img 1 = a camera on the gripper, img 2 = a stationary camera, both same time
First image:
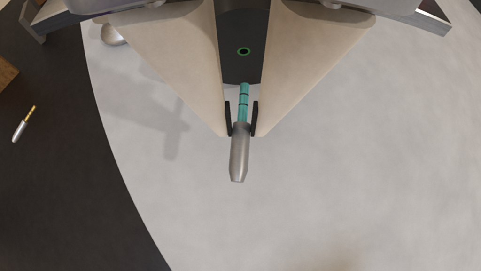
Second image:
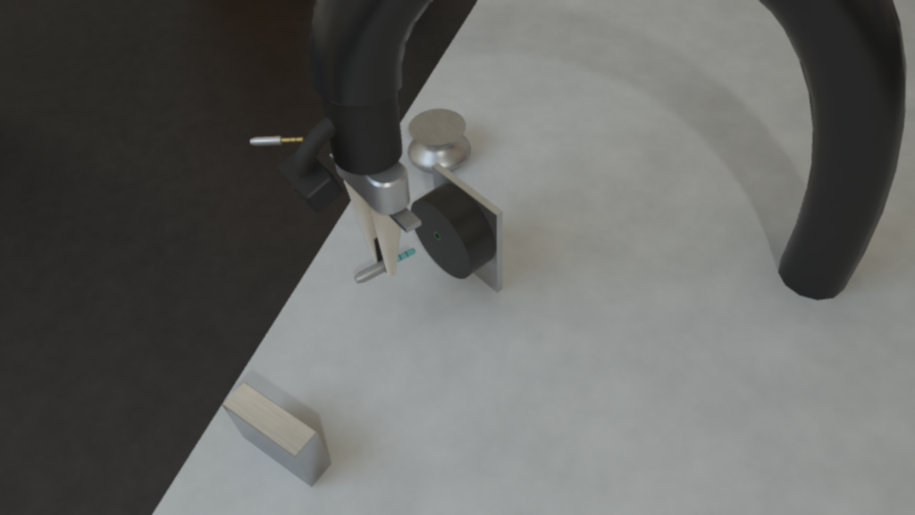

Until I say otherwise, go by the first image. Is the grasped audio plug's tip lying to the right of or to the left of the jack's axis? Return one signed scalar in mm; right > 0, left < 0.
-1.0
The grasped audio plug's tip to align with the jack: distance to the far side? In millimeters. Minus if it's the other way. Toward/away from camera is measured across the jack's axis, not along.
0.2
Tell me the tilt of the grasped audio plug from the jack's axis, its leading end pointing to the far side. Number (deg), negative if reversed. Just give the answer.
1
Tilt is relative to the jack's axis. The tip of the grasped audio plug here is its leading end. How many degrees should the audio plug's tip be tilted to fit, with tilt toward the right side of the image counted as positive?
-7°
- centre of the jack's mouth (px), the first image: [243, 51]
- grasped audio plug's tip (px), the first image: [244, 83]
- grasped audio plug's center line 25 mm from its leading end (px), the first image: [242, 117]
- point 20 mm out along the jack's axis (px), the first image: [245, 73]
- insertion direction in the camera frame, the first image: [-0.06, -0.95, 0.30]
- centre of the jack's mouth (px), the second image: [437, 236]
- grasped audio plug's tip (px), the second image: [414, 250]
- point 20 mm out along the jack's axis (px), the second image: [421, 246]
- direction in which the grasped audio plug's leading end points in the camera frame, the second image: [0.83, -0.44, 0.34]
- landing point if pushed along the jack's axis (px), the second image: [436, 235]
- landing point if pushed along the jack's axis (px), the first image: [242, 51]
